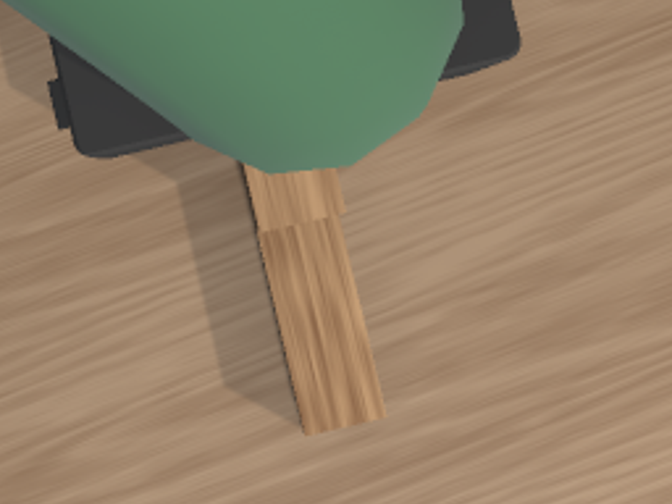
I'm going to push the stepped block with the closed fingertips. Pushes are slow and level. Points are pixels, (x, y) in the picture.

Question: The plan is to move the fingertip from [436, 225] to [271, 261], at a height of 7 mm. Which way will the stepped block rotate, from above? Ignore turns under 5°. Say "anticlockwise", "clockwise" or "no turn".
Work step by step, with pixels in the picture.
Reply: In the picture, it goes mostly left.
The center of mass is at [302, 241].
The push's line passes below the center of mass.
Pushing left, below the center of mass, turns it clockwise.
Answer: clockwise
